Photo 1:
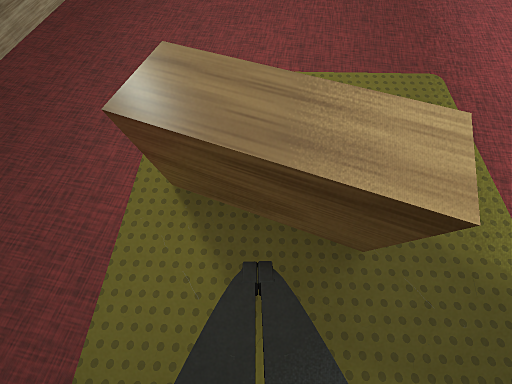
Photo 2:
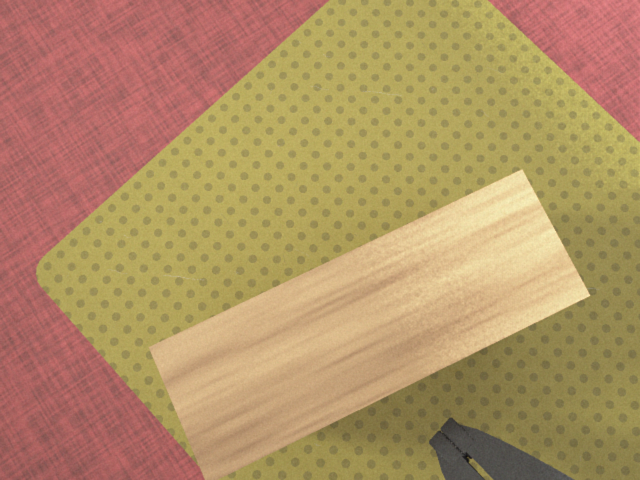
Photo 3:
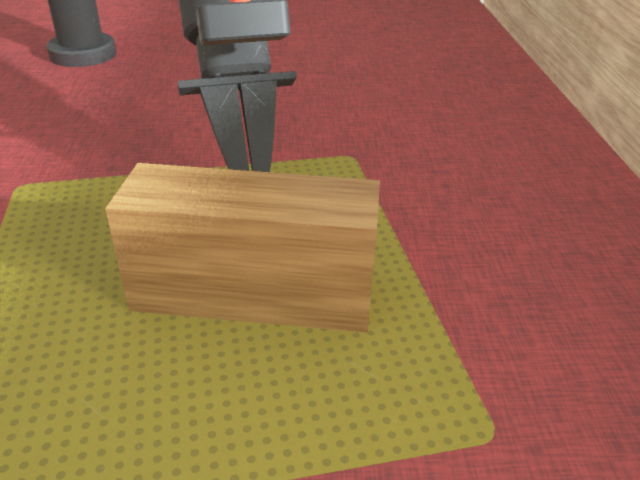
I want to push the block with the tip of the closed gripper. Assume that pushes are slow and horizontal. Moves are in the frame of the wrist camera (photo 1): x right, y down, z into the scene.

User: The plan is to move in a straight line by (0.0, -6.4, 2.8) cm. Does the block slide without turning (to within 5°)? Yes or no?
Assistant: No

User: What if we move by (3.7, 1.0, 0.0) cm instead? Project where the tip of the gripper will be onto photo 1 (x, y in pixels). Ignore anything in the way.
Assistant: (320, 284)

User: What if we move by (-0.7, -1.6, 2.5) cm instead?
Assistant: (247, 231)

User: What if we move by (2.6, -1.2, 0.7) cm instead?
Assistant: (298, 244)

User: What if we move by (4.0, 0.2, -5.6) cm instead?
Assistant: (387, 345)
